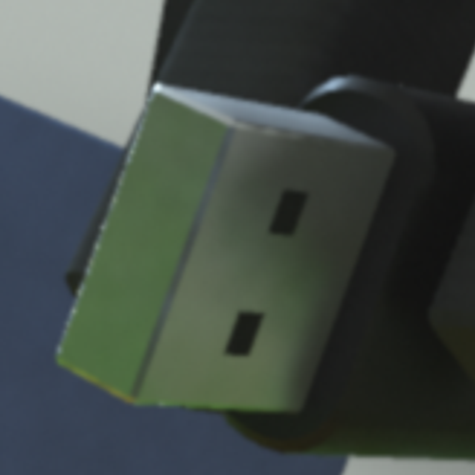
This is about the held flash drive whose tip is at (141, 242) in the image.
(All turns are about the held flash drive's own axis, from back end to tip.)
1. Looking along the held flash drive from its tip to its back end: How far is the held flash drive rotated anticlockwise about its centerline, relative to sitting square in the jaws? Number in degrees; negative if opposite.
-17.4
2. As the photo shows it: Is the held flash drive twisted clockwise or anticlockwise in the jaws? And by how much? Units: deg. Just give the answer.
clockwise, 17.4°
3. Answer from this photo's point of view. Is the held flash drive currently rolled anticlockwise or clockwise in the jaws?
clockwise
